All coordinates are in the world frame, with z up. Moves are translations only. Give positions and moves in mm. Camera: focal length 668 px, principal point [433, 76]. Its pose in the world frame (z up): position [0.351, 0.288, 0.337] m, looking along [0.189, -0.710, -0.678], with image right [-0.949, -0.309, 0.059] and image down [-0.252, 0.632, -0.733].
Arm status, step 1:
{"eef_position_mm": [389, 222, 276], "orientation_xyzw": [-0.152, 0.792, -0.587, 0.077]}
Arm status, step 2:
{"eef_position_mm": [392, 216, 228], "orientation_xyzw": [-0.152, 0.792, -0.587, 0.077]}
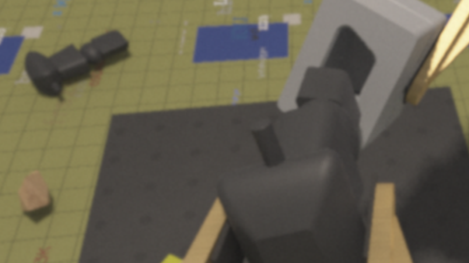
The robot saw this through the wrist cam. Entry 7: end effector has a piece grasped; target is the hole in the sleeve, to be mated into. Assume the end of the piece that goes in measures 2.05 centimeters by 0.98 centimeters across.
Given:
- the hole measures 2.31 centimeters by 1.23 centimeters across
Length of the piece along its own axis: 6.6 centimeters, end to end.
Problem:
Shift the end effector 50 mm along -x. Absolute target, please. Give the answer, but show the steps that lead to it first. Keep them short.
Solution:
Now at [392, 216, 228]
Move by [-50, 0, 0]
x: 392 - 50 = 342
y: 216 + 0 = 216
z: 228 + 0 = 228
Answer: [342, 216, 228]

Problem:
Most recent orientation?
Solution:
[-0.152, 0.792, -0.587, 0.077]
